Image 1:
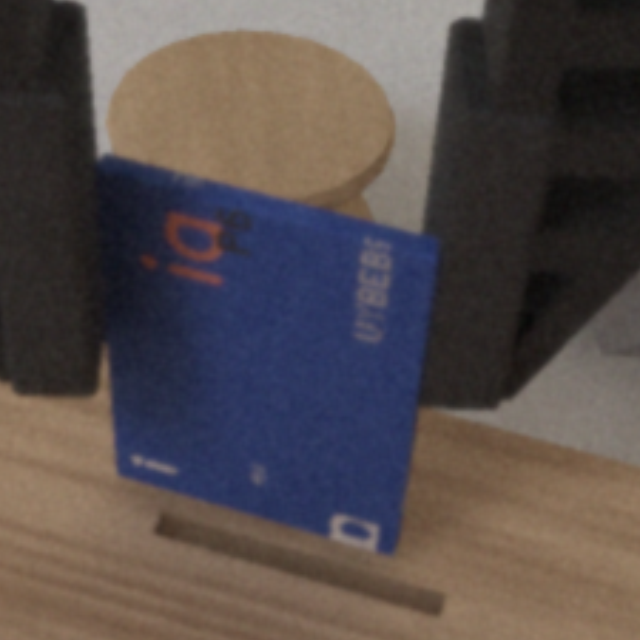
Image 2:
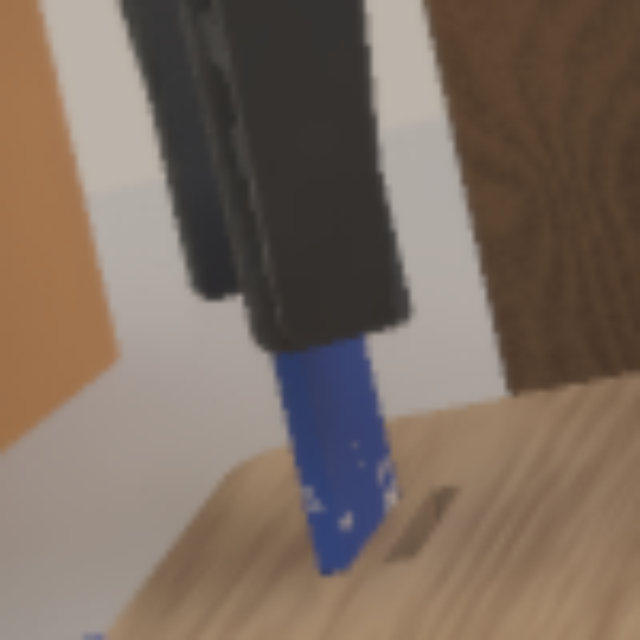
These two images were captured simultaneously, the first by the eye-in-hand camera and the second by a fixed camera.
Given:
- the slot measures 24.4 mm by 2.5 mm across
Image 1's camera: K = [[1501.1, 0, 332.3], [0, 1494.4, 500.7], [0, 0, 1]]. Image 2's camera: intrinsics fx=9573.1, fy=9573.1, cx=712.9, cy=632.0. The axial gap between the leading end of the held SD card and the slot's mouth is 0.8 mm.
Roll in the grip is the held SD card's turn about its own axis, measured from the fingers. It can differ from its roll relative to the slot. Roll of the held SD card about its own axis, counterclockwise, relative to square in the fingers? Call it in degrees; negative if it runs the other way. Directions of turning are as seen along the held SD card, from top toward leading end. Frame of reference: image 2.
-19

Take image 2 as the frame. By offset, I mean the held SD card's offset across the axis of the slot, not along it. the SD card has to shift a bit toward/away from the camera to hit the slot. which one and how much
away, 4.1 mm

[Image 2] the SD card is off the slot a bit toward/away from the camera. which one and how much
toward, 4.1 mm

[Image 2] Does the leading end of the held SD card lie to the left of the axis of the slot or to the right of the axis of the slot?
Left

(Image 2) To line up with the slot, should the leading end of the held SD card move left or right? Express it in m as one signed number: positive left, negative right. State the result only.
-0.0046

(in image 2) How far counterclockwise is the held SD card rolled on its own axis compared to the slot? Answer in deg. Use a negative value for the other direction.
0

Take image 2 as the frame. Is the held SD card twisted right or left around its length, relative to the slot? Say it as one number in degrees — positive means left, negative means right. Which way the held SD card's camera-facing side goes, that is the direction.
0
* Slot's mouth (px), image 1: (298, 563)
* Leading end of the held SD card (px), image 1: (257, 507)
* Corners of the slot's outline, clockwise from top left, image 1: (162, 511), (447, 594), (439, 618), (151, 533)
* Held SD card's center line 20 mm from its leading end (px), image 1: (262, 333)
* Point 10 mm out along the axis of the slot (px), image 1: (303, 484)
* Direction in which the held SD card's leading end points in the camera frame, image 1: [-0.06, 0.63, 0.77]
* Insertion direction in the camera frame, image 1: [-0.06, 0.63, 0.77]
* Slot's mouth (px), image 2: (423, 523)
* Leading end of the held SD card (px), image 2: (361, 536)
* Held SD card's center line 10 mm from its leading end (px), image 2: (331, 402)
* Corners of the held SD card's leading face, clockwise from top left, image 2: (372, 503), (400, 497), (349, 572), (320, 577)
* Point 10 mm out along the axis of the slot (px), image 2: (393, 389)
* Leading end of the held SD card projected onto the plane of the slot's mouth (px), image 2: (363, 547)
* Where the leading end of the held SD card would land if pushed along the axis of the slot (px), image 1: (256, 513)

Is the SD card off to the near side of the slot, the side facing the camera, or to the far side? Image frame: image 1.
far

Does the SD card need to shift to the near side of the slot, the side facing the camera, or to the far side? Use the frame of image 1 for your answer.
near
